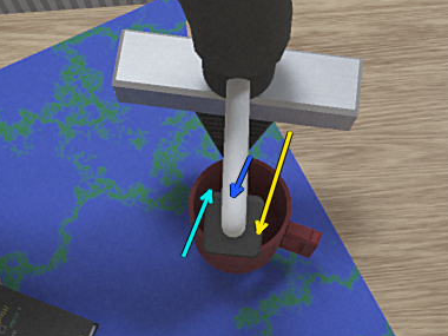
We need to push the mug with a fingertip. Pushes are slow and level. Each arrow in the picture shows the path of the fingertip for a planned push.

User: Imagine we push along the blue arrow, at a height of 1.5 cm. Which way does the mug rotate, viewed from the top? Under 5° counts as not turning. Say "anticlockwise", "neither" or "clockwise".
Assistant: anticlockwise
